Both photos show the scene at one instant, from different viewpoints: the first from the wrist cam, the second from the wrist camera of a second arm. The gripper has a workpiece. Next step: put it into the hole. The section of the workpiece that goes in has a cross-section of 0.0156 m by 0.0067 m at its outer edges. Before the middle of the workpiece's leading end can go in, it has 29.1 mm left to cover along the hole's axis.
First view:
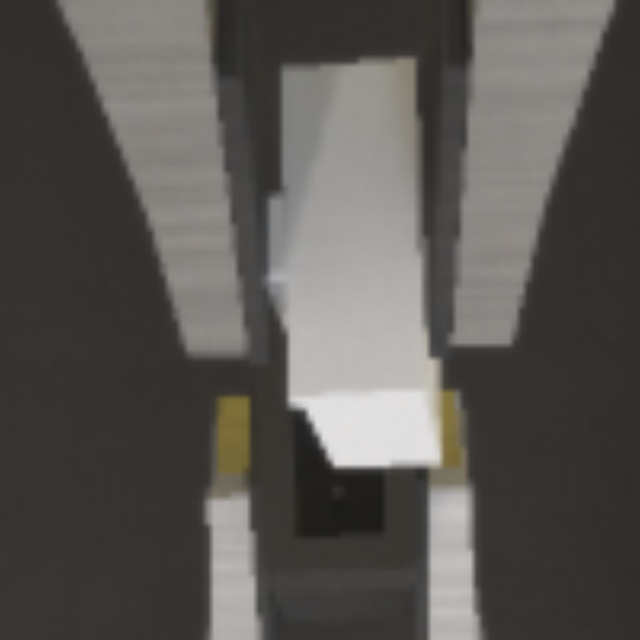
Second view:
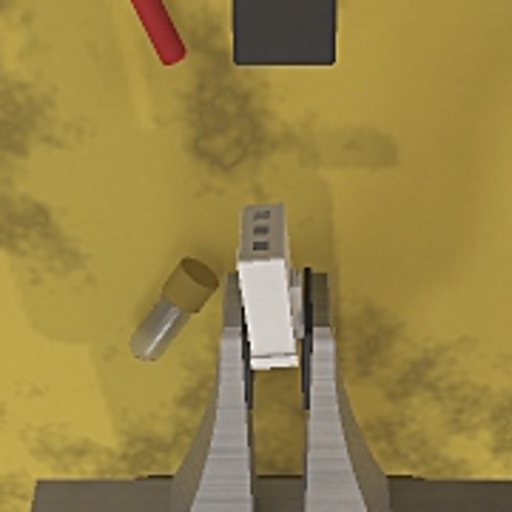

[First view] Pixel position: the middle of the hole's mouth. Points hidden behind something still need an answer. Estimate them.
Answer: (336, 432)
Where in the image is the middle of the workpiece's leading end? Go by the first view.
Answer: (385, 341)
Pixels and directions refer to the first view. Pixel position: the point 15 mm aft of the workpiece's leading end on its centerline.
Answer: (361, 259)
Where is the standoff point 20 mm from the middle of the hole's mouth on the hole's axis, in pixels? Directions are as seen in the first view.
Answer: (332, 356)
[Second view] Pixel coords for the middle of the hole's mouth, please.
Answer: (284, 34)
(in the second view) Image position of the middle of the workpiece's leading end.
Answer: (261, 230)
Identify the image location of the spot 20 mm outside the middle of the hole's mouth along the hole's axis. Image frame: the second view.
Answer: (284, 169)
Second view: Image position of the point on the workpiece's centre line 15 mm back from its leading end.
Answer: (272, 309)
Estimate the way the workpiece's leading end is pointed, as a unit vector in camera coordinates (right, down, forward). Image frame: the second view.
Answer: [-0.10, -0.80, -0.59]
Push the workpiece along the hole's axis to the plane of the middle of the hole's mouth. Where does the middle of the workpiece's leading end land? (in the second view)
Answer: (257, 39)
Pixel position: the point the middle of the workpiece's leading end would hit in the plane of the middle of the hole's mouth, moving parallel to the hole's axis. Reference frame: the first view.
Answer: (381, 455)
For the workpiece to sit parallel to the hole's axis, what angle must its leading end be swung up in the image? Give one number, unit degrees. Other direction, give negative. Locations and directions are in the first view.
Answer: 0
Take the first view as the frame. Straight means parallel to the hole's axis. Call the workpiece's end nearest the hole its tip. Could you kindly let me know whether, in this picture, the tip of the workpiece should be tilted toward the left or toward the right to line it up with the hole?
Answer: The tip should be tilted toward the left.
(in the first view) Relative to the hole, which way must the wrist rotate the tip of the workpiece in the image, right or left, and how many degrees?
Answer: Left, 6 degrees
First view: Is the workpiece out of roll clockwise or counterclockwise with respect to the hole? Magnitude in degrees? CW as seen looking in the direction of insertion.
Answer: 0 degrees
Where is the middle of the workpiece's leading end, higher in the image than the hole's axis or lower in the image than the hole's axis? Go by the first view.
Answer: lower
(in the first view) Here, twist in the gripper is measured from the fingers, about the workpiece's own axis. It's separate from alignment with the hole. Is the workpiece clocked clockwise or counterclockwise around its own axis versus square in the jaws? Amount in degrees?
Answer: 0 degrees
